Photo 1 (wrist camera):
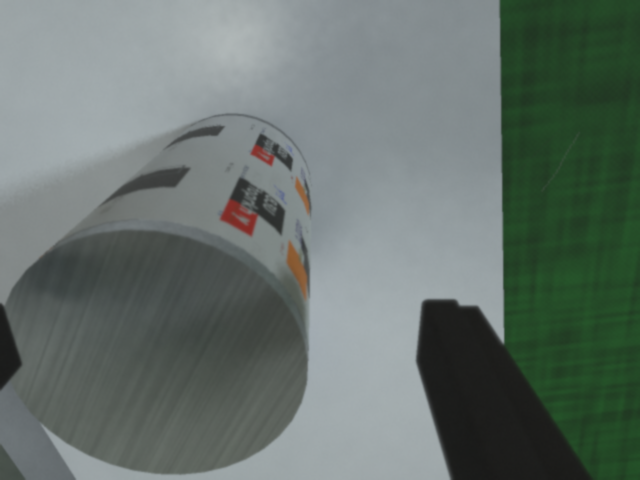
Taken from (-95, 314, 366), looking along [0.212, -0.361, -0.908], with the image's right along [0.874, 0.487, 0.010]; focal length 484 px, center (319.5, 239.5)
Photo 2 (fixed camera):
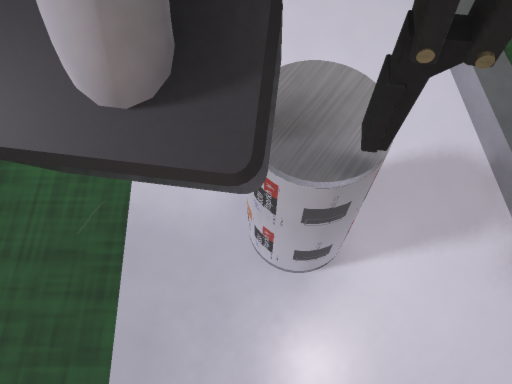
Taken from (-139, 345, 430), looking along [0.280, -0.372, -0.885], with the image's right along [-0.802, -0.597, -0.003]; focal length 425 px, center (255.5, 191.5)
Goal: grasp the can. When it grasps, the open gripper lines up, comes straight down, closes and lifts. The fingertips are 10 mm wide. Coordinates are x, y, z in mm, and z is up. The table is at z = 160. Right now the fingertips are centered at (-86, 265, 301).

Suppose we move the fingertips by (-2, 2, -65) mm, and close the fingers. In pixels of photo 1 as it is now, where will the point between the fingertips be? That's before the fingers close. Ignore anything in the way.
(254, 189)

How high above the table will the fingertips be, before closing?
75 mm

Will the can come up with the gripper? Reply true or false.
false

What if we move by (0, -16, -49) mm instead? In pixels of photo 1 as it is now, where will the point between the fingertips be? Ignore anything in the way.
(225, 268)

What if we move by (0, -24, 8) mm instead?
(148, 468)

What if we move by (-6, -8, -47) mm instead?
(215, 237)
